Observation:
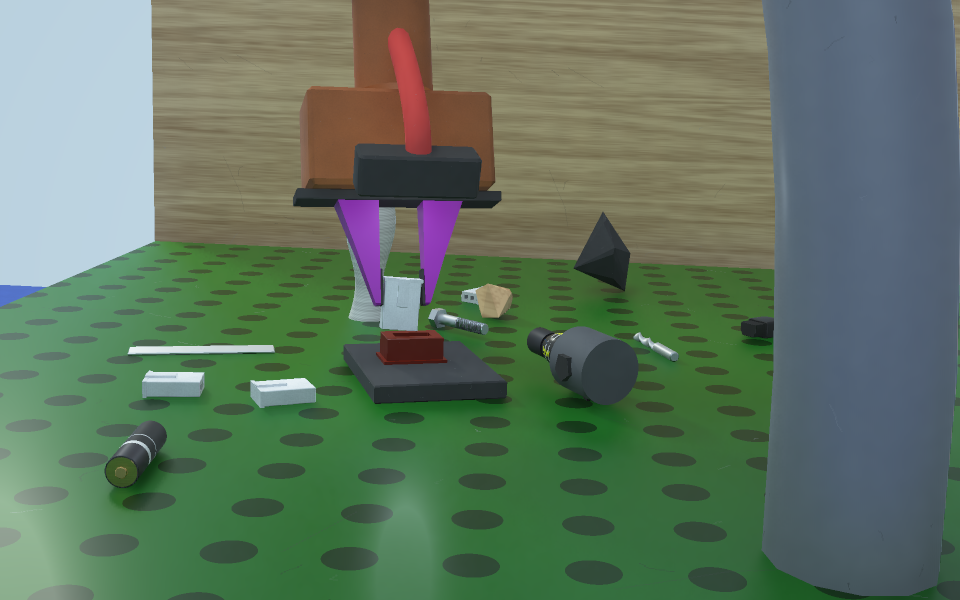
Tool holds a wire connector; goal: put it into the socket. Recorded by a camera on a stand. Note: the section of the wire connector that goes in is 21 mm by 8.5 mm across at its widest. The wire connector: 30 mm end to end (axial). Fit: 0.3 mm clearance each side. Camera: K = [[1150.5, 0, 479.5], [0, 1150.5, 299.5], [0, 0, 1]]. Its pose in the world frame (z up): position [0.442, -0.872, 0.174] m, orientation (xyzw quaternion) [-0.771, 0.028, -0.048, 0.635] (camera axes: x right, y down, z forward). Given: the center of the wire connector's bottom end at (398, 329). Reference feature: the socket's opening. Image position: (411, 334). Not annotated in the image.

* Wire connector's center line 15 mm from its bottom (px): (400, 303)
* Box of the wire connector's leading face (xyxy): [379, 327, 417, 331]
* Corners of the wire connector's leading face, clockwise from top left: (379, 327), (414, 329), (417, 331), (381, 329)
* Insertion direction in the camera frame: [-0.04, 0.98, 0.19]
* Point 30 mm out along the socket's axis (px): (413, 283)
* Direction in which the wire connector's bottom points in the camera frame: [-0.09, 0.99, 0.09]

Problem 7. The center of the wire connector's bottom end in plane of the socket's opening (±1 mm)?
No
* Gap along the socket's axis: 4.1 mm
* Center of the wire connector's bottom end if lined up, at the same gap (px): (412, 327)
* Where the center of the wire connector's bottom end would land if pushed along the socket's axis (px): (398, 336)

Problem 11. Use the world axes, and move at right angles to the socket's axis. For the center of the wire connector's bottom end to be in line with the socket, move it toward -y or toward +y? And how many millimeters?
Unclear from this view: probably between 1.0 mm +y and 12.0 mm +y. A closer look or another angle would help.

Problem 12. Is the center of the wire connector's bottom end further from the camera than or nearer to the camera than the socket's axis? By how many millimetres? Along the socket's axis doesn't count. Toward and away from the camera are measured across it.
Unclear from this view: somewhere between 15.0 mm nearer and 3.0 mm nearer. I'd look again from closer, or from another side.

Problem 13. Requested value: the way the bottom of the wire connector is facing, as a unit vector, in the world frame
[-0.06, -0.09, -0.99]

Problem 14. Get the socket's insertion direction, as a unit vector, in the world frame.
[0.00, 0.00, -1.00]

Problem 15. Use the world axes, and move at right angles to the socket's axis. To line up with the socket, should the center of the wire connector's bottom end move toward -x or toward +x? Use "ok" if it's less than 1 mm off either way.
+x

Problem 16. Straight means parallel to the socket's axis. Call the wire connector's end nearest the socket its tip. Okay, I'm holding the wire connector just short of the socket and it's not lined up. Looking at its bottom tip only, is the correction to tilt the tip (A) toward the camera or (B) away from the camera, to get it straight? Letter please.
B

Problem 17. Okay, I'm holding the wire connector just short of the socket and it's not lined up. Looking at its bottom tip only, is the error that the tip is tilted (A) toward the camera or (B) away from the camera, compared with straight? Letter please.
A
